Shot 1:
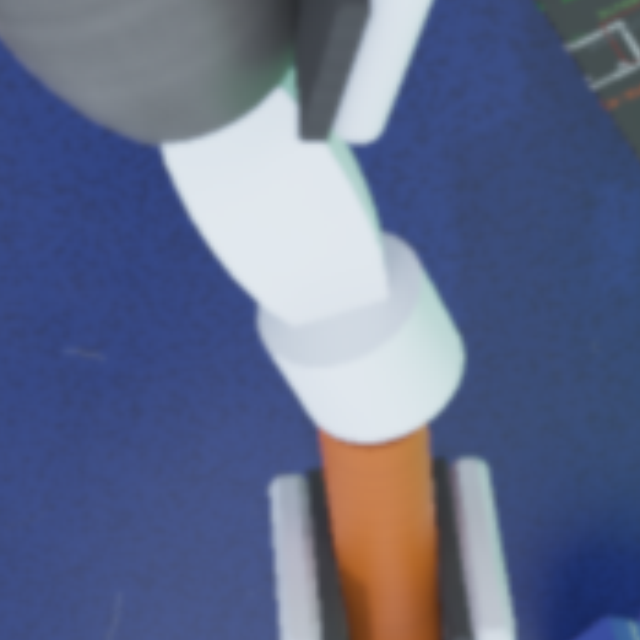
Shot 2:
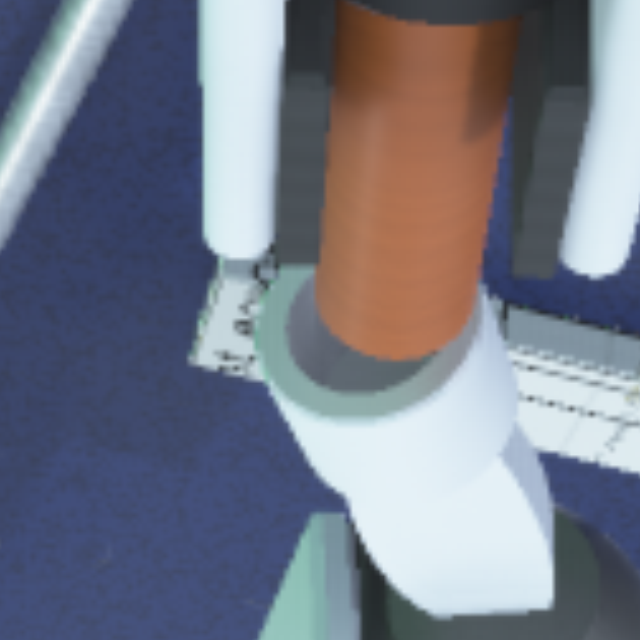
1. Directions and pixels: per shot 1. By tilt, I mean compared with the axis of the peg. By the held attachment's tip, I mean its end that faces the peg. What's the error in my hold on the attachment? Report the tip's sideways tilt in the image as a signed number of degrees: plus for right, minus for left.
16°
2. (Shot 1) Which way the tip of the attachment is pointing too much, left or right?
It points too much to the right.
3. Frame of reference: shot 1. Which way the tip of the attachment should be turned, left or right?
It should be turned to the left.
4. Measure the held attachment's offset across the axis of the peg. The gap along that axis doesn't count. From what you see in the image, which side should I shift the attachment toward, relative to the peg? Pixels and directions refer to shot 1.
The left
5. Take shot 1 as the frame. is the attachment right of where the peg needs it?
yes
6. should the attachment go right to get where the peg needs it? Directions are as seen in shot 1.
no
